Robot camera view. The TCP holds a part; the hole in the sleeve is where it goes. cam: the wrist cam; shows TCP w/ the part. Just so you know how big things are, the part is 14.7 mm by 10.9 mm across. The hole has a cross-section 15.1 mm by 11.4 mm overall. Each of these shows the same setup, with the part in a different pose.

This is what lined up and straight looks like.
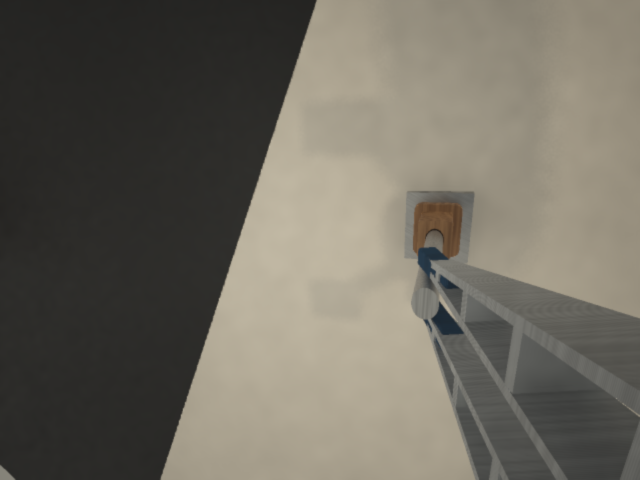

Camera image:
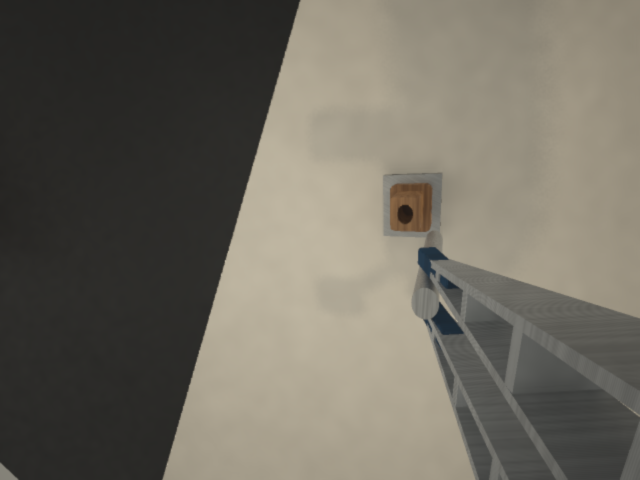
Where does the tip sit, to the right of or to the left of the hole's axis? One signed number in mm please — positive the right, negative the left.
23
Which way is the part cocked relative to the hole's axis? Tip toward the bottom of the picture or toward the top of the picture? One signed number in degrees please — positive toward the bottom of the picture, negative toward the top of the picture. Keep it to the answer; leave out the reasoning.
0
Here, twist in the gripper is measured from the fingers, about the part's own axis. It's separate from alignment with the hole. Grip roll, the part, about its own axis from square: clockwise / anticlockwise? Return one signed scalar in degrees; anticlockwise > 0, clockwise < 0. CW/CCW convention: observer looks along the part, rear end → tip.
0
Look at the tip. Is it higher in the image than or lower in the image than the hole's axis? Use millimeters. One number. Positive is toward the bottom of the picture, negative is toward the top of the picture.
10
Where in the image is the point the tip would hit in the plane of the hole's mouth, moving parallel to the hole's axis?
[435, 230]

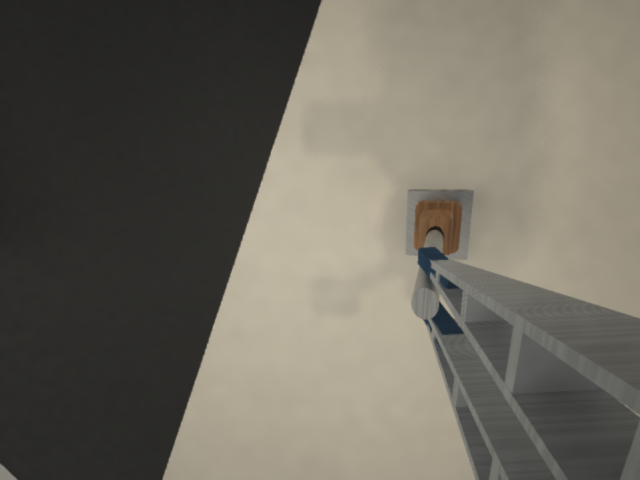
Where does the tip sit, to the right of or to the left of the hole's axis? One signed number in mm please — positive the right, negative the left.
0
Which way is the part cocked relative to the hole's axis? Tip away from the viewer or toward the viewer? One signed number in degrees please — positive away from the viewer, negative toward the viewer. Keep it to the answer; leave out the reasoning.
0
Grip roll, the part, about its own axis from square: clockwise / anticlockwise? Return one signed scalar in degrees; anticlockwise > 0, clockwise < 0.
0
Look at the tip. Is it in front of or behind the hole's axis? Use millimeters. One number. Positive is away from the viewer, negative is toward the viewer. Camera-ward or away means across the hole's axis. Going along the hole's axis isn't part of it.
0
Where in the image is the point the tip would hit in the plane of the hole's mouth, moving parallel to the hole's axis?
[434, 236]
